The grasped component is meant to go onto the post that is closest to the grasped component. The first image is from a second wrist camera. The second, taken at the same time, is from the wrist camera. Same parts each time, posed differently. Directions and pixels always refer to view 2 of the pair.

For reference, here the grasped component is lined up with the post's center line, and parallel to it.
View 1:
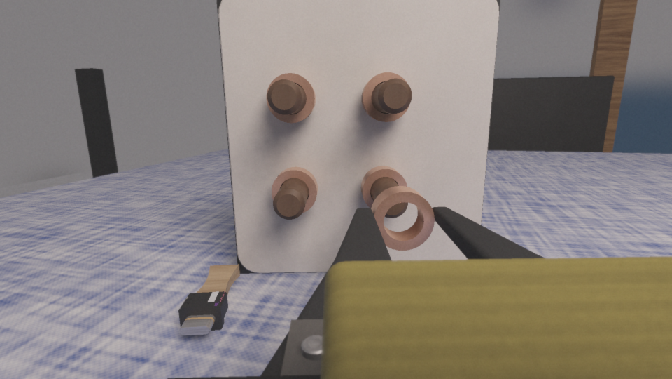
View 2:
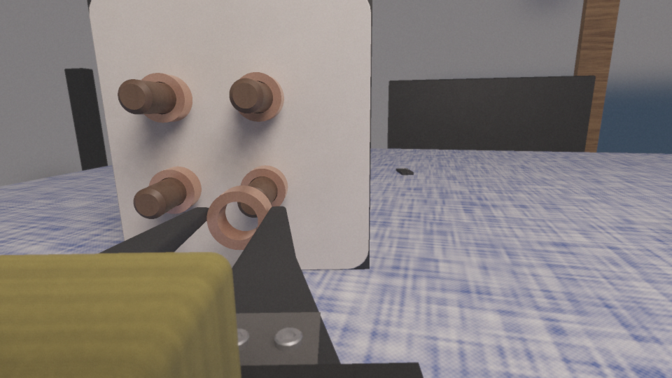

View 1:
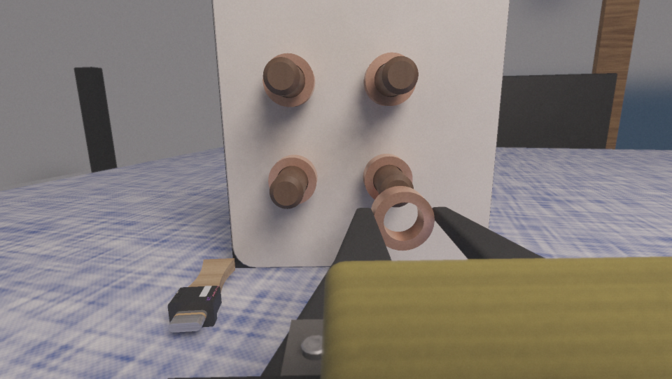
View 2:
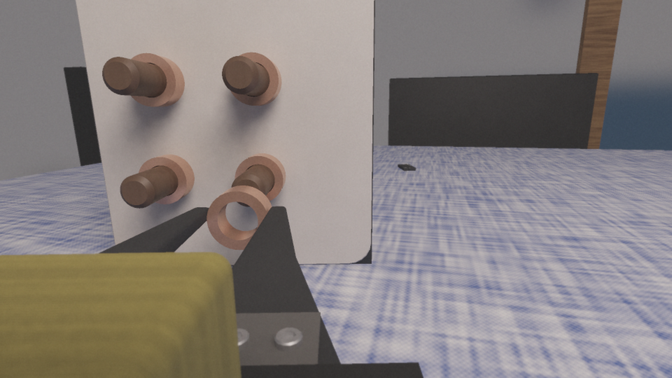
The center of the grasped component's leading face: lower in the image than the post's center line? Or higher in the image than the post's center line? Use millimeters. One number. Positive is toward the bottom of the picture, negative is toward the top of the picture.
7.7
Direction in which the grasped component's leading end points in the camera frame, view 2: [-0.01, -0.23, 0.97]
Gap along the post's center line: 5.8 mm

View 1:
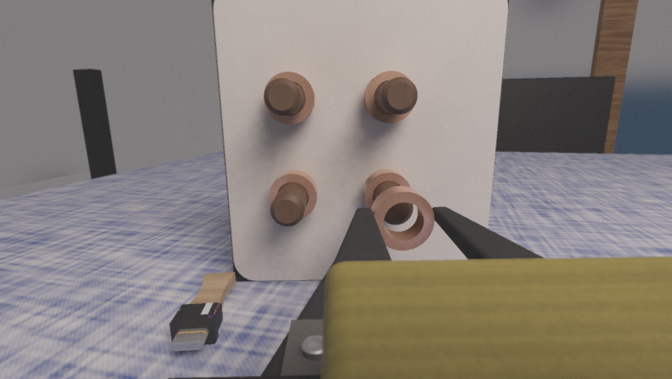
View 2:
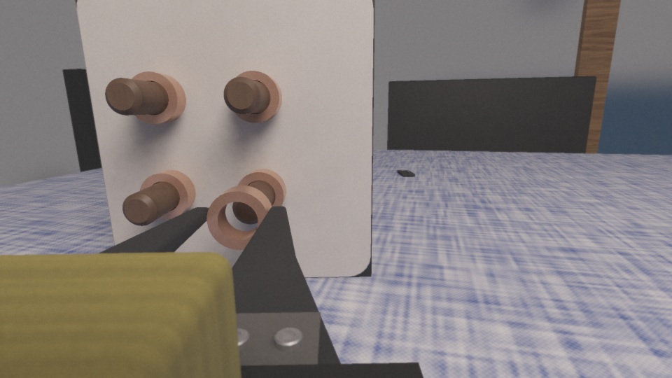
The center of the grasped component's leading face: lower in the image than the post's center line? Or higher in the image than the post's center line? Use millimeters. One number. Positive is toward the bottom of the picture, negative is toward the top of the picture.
-0.1
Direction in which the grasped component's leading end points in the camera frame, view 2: [-0.02, -0.23, 0.97]
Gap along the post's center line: 5.7 mm

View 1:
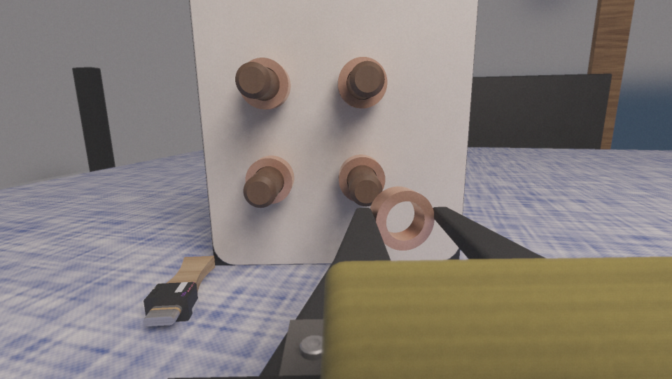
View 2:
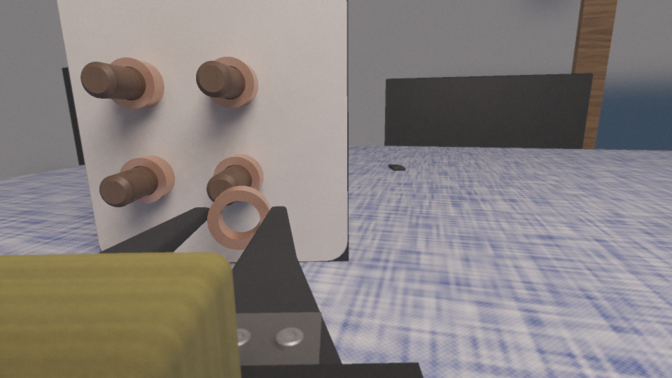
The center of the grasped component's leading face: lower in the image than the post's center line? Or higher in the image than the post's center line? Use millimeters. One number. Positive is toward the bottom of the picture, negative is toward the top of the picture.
6.7
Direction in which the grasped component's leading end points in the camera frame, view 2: [-0.18, -0.18, 0.97]
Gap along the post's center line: 11.7 mm
